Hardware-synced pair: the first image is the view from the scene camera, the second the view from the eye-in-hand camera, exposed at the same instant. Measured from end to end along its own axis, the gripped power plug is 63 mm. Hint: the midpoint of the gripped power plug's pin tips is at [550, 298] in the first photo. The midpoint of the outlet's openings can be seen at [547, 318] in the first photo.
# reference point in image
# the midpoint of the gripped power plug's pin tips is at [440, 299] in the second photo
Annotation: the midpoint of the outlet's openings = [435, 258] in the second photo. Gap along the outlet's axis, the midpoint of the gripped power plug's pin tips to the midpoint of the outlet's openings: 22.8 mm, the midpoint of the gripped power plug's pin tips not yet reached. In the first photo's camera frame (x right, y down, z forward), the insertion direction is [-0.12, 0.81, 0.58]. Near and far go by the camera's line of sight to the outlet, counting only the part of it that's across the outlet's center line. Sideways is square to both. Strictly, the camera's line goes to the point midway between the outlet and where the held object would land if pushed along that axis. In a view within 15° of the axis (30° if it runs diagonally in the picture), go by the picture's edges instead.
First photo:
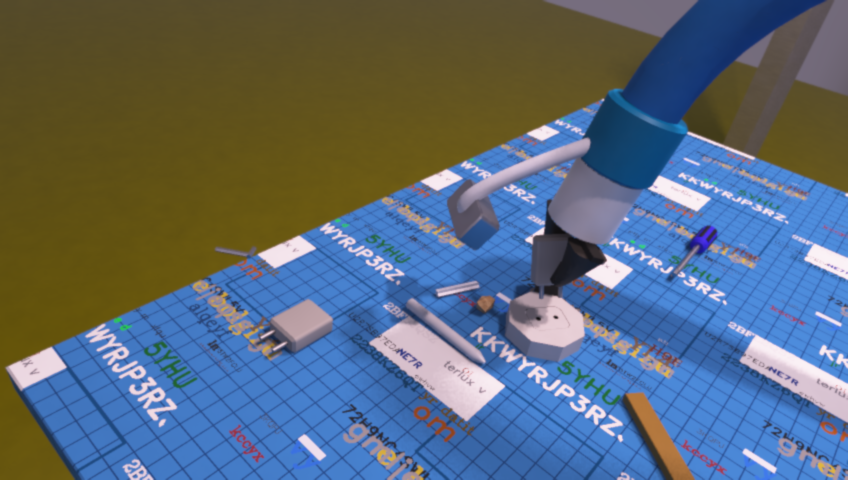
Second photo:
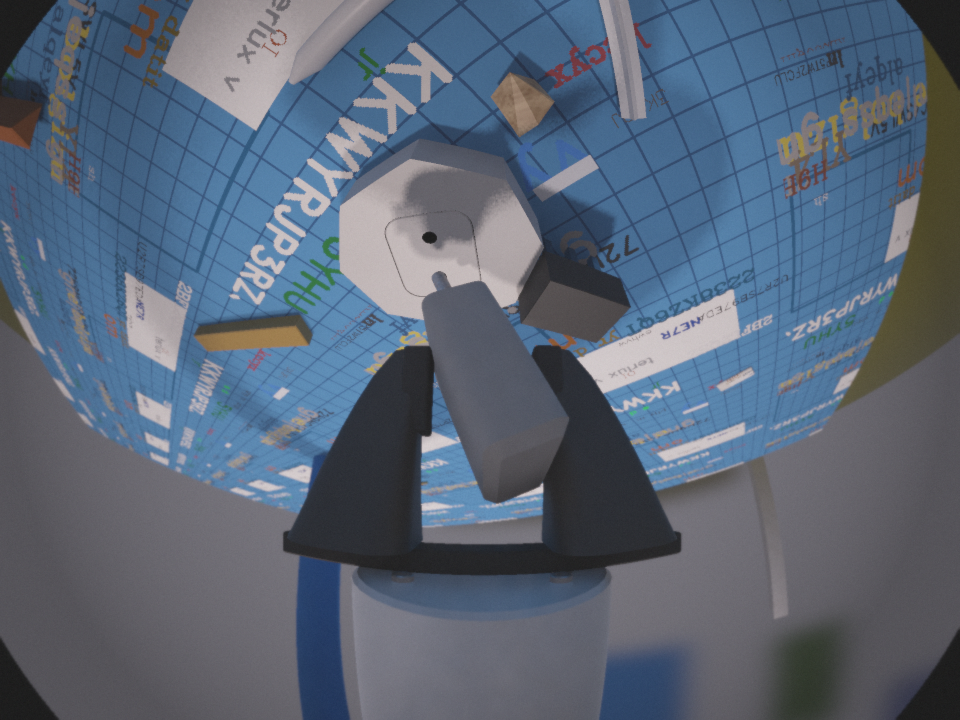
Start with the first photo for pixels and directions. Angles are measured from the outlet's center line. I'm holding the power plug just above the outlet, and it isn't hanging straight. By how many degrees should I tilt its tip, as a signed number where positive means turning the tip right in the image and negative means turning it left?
-13°
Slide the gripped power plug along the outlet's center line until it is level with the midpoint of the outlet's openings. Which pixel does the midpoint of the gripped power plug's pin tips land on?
[545, 315]
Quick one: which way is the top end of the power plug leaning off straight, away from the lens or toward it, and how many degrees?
Away from the lens, 17°
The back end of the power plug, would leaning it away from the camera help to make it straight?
No
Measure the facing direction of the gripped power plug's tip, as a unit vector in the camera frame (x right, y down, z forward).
[0.00, 0.97, 0.26]
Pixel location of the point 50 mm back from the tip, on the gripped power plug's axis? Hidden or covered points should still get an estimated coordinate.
[553, 248]
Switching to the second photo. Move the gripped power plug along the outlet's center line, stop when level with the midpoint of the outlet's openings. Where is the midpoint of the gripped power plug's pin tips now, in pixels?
[445, 255]
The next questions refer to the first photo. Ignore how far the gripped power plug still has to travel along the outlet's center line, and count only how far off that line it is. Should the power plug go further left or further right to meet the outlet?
right
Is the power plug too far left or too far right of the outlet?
left
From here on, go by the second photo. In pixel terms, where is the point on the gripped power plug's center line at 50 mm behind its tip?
[502, 430]
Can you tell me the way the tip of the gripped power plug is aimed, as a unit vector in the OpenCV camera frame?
[-0.36, -0.73, 0.59]
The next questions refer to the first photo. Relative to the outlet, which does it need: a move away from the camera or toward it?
toward
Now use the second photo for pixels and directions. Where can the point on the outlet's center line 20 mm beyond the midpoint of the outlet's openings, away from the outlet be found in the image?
[429, 295]
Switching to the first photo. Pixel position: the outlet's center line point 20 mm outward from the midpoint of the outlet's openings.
[552, 303]
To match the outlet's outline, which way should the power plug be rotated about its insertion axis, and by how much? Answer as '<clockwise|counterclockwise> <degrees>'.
counterclockwise 6
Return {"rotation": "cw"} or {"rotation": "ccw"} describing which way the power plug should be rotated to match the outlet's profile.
{"rotation": "ccw"}
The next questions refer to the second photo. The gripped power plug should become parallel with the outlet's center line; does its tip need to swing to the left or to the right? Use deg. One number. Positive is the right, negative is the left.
+20
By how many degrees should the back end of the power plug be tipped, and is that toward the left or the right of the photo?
20°, toward the left.
